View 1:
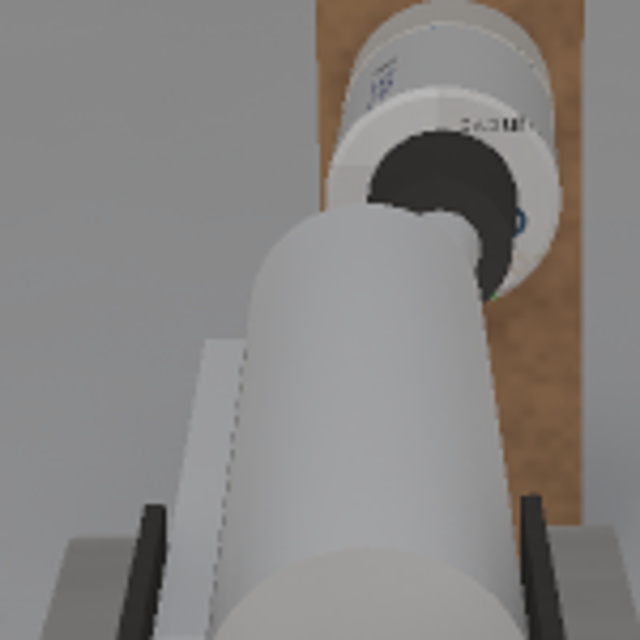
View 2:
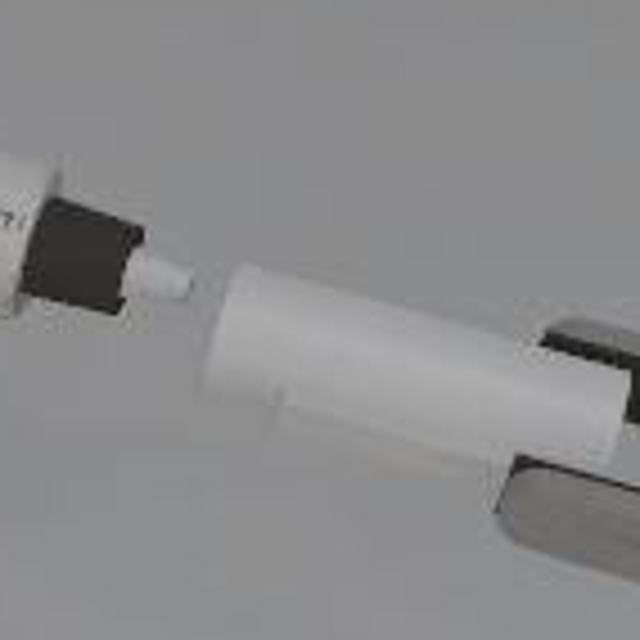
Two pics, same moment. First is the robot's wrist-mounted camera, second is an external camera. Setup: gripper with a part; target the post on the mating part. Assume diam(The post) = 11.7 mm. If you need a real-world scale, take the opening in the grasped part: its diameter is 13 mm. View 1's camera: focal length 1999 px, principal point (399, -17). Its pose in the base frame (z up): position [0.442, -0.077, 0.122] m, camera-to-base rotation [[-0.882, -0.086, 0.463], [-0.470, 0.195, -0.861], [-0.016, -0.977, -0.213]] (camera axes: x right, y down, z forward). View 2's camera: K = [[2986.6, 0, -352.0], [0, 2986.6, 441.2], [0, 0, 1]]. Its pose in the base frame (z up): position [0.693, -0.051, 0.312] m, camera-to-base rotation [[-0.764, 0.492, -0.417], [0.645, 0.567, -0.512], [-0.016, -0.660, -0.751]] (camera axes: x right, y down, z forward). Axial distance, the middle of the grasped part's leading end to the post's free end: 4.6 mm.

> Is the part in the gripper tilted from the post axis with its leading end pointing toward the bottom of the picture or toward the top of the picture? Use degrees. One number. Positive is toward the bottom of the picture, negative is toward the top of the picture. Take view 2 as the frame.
+1
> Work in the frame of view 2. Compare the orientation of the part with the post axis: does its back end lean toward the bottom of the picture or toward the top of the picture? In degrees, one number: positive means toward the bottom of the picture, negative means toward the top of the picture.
-1
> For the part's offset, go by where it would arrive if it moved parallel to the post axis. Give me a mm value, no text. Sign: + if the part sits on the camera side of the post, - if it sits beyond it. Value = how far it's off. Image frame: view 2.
3.2
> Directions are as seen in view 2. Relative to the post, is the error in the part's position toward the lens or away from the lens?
Toward the lens
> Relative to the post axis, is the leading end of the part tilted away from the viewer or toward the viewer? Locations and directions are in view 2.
toward
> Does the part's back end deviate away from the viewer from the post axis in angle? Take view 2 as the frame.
yes
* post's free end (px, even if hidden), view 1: (437, 284)
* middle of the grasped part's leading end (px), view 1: (366, 308)
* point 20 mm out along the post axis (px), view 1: (429, 406)
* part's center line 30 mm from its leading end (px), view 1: (367, 547)
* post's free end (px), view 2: (189, 289)
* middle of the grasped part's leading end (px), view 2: (217, 329)
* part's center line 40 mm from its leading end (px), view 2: (582, 433)
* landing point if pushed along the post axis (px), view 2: (177, 317)
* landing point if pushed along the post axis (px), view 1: (370, 284)
